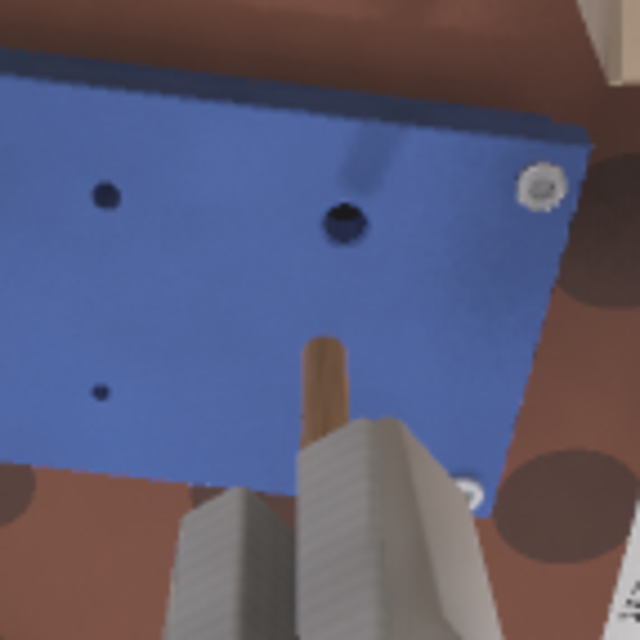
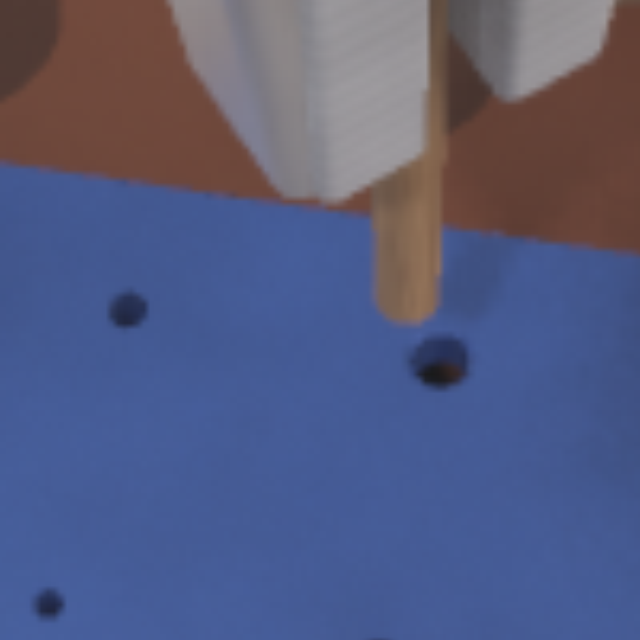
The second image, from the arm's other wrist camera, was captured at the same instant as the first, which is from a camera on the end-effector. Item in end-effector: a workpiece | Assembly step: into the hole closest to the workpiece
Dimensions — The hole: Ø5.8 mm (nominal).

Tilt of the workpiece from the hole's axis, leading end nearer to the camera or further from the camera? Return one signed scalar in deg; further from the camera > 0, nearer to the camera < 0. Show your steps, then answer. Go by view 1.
Leading end at [324, 354]
10 mm back along its center line: [325, 401]
If it were straight, that would be at [322, 402]
The difference has a component of 1.4 px nearer to the camera
At about 7.0 px/mm, that's 1.4 / 7.0 = 0.2 mm
Its tail end leans asin(0.2 / 10) = 1° that way, so its leading end points further from the camera
=> 1

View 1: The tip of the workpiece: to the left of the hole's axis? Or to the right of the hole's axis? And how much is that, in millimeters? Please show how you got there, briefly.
Leading end at [324, 354], hole at [344, 225]
Gap along the axis ≈ 22.4 mm
Pushed straight in, it lands at [327, 263]
Its miss has a component of 15.6 px to the left
Scale that way ≈ 7.4 px/mm
Offset = 15.6 / 7.4 = 2.1 mm
=> left, 2.1 mm

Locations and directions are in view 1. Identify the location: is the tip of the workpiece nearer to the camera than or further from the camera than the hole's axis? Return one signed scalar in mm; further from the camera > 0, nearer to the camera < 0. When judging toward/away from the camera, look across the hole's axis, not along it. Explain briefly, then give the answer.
View 1: leading end at [324, 354], hole at [344, 225]
View 2: leading end at [407, 296], hole at [440, 357]
Let g be the gap along the axis, d the offset away from view 1's camera, and s the offset to the right in view 1
s ≈ -2.1 mm
In view 1 it looks 15.6 mm out along the axis: 0.47 g + 0.88 d + 0.01 s = 15.6
In view 2 it looks 5.4 mm out along the axis: 0.46 g - 0.88 d - 0.09 s = 5.4
Solving: g = 22.4 mm, d = 5.8 mm
=> 5.8
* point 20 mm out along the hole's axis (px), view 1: [343, 304]
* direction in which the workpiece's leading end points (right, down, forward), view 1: [0.02, -0.60, 0.80]
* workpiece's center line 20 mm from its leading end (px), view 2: [406, 163]
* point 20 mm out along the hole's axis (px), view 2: [436, 254]
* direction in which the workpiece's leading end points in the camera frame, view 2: [0.01, 0.37, 0.93]
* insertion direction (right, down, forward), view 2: [0.04, 0.35, 0.94]
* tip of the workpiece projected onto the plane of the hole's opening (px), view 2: [414, 408]

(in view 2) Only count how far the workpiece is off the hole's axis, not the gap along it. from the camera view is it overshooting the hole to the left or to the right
to the left

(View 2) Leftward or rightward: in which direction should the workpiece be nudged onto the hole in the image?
Rightward
